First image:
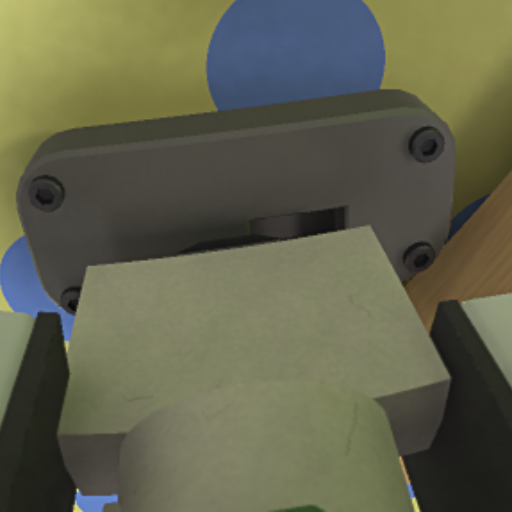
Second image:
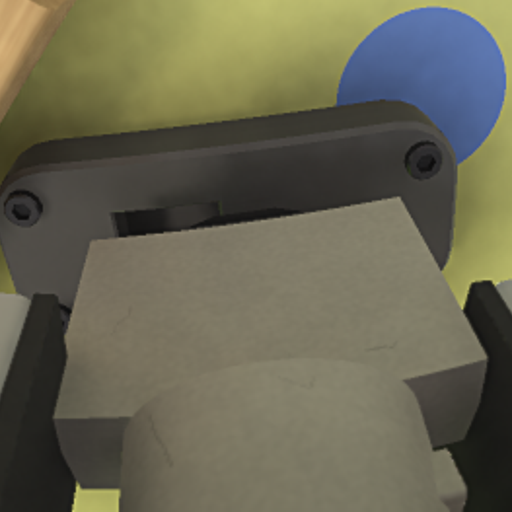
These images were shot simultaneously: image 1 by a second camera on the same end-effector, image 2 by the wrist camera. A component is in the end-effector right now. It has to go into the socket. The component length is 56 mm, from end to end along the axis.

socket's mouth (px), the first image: (299, 240)
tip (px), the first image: (229, 252)
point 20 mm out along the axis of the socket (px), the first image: (329, 335)
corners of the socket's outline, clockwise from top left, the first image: (249, 221), (345, 207), (345, 257), (254, 270)
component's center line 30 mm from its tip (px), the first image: (251, 417)
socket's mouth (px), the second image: (170, 237)
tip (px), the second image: (246, 227)
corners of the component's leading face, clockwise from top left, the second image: (214, 216), (274, 207), (278, 238), (219, 246)
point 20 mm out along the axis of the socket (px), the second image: (163, 341)
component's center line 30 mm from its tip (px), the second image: (268, 403)
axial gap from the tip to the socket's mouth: 0 mm
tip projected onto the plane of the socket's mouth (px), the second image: (246, 226)
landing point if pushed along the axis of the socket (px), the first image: (229, 251)
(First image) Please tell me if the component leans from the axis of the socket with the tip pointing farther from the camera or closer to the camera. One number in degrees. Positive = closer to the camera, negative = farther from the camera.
0
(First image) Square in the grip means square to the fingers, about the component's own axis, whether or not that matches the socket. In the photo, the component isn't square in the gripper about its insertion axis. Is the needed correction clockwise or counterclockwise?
Clockwise
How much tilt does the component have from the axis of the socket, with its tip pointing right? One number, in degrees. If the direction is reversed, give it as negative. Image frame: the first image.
0
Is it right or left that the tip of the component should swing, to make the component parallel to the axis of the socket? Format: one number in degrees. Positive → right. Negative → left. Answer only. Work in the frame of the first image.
0
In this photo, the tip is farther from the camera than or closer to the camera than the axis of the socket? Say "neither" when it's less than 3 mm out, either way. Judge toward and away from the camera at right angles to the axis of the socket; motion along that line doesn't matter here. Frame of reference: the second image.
neither
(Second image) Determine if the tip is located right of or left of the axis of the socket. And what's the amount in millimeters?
right, 10 mm
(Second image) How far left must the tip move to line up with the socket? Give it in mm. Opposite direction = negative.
10
